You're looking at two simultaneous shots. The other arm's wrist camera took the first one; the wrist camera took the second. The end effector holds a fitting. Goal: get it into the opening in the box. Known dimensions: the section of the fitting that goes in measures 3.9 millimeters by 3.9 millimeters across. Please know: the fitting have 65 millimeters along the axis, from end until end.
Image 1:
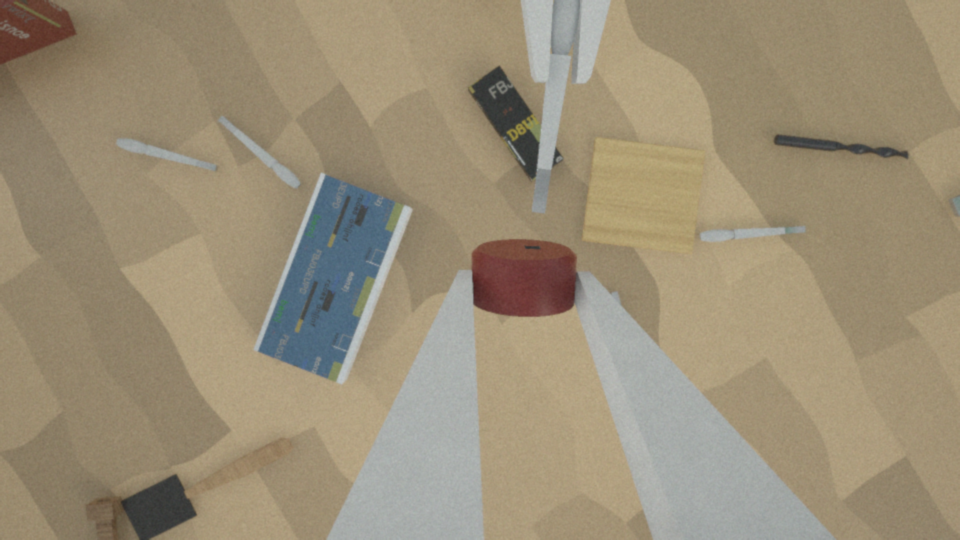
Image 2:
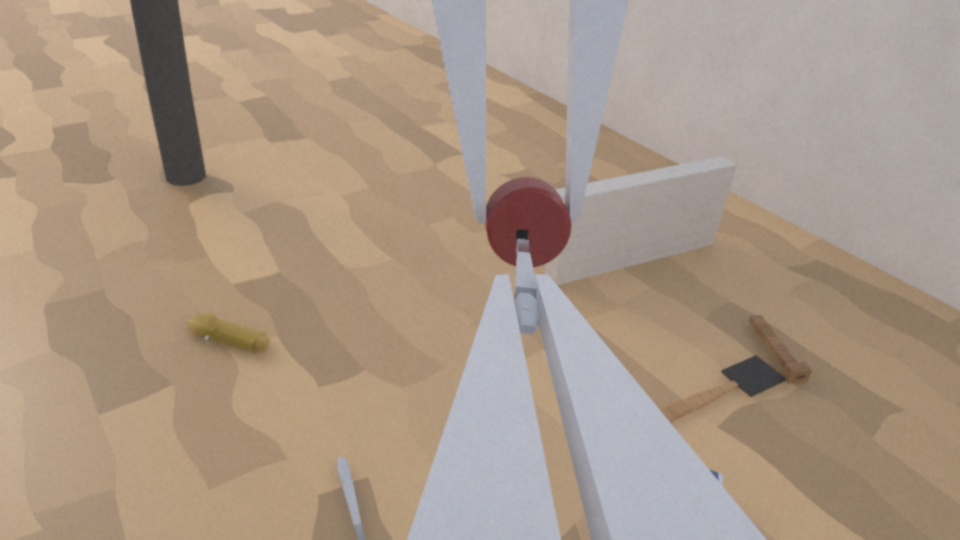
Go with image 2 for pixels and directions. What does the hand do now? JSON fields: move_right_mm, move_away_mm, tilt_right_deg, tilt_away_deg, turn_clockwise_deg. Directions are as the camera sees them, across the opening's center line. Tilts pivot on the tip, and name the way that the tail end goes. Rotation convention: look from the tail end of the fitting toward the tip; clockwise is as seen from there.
{"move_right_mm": 1.0, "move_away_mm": 0.8, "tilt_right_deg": 5, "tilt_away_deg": 2, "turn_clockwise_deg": -6}

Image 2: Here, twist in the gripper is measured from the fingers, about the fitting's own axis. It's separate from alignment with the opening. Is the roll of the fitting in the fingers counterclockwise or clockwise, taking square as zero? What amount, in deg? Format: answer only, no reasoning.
6 degrees clockwise

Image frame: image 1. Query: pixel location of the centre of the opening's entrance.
(532, 247)

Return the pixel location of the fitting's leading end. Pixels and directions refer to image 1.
(538, 211)

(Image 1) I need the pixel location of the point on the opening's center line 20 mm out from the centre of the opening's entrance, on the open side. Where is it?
(535, 180)

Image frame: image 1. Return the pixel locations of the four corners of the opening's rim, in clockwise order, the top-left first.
(524, 245), (539, 245), (540, 249), (525, 249)

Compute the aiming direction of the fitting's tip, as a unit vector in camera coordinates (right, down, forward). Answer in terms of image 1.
[-0.11, 0.96, 0.24]

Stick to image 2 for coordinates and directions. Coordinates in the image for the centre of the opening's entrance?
(522, 235)

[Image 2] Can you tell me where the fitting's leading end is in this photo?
(522, 244)

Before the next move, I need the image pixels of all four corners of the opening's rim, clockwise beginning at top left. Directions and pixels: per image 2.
(516, 229), (528, 229), (528, 240), (516, 241)

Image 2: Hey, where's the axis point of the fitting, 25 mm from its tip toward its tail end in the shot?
(523, 271)

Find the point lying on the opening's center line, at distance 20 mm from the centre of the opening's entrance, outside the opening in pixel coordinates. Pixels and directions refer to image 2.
(529, 255)

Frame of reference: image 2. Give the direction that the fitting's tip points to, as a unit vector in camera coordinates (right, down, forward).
[0.05, -0.37, 0.93]

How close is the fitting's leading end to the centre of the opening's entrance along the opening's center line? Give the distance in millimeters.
11 mm

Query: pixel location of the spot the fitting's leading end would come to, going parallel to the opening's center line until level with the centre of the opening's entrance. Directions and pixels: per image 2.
(518, 234)

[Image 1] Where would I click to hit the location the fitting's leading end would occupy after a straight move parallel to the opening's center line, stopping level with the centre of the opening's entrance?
(536, 247)
